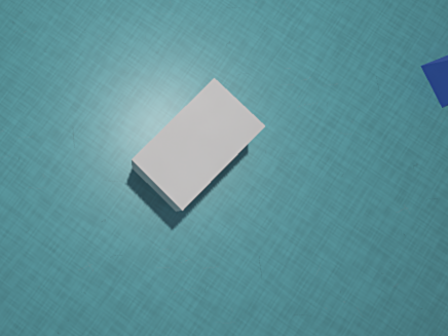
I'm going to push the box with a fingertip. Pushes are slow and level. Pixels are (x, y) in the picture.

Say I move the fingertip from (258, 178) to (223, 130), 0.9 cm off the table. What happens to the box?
It slides, and turns counterclockwise by about 40° (seen from above).
